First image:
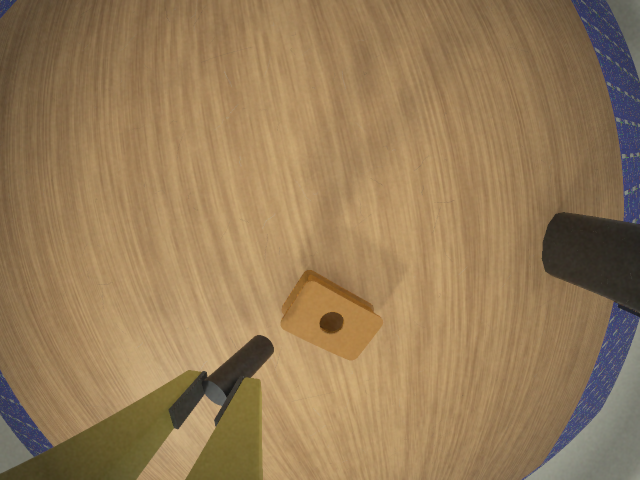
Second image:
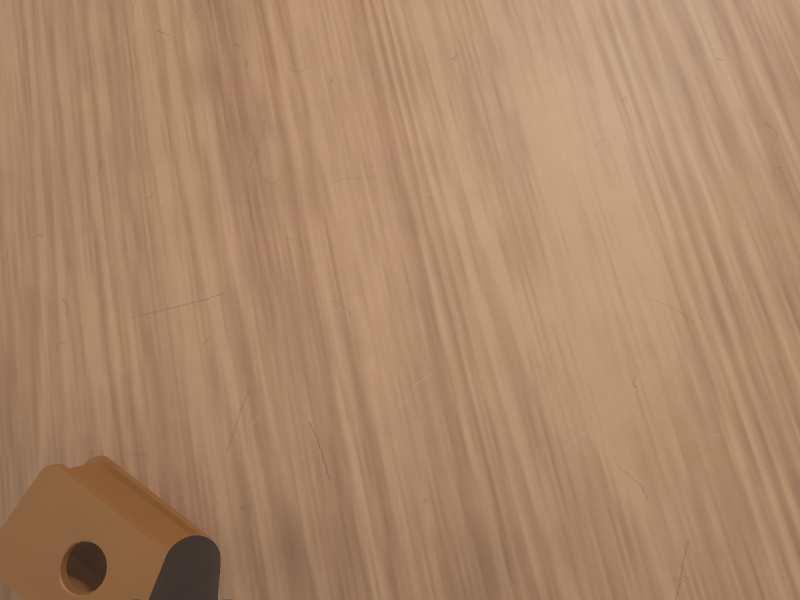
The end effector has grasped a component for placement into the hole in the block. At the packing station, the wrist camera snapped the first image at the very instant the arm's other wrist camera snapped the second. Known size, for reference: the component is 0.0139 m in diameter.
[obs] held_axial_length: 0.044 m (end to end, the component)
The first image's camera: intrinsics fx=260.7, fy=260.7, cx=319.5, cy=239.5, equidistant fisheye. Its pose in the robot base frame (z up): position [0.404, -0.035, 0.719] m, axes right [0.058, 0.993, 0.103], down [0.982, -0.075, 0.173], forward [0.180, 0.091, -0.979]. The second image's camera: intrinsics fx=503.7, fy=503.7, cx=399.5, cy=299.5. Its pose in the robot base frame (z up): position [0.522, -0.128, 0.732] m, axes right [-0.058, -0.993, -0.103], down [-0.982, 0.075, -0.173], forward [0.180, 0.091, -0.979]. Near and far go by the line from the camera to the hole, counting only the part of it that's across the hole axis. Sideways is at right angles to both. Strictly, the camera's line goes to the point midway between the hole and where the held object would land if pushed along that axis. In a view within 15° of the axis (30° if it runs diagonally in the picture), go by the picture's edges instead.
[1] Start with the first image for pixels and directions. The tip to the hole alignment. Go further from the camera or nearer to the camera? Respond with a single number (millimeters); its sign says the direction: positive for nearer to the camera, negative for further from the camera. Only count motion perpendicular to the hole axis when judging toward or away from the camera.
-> 5.8
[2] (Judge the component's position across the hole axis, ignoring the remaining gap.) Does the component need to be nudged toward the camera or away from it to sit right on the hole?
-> Toward it
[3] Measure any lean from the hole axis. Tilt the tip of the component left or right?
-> Left
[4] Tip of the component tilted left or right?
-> Right
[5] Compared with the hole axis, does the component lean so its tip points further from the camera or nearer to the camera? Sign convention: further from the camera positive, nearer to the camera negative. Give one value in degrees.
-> 1.0
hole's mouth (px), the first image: (332, 323)
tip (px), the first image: (262, 346)
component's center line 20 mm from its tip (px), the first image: (242, 365)
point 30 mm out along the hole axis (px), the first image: (341, 352)
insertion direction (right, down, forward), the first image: [-0.10, -0.17, 0.98]
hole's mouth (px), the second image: (82, 568)
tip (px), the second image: (192, 563)
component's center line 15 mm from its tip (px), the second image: (187, 585)
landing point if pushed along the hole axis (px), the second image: (214, 549)
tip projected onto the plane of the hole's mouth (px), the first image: (264, 334)
